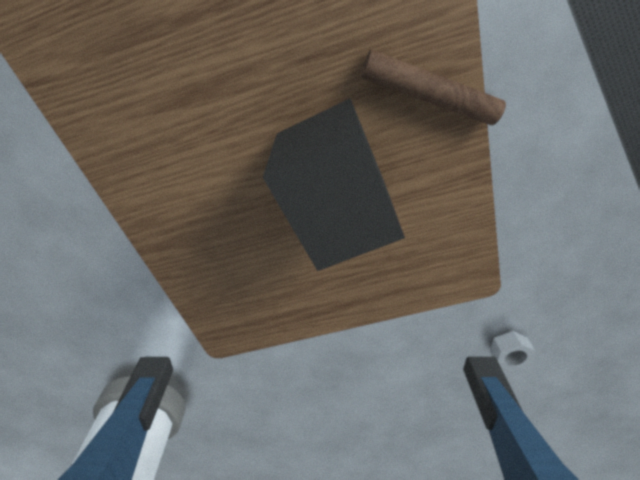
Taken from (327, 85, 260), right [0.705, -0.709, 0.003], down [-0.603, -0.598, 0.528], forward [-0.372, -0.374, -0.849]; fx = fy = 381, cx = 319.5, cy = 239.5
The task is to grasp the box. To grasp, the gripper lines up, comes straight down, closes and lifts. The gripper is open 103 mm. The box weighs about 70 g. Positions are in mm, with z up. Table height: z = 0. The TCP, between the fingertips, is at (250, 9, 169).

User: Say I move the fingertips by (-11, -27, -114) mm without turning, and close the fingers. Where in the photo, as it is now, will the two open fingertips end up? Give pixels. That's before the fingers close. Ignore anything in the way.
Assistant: (256, 248) and (415, 248)

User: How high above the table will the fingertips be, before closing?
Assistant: 55 mm

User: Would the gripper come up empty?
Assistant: Yes.

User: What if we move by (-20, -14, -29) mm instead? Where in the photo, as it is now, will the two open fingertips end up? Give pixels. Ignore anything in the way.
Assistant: (194, 347) and (422, 347)

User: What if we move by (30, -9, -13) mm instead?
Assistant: (251, 307) and (535, 307)

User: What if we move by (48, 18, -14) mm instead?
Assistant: (223, 229) and (544, 229)

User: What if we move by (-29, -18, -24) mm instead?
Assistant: (188, 371) and (415, 370)

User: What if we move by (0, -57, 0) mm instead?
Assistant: (292, 430) and (543, 429)

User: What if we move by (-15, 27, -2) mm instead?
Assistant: (83, 341) and (382, 340)

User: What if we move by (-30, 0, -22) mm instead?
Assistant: (150, 355) and (388, 355)
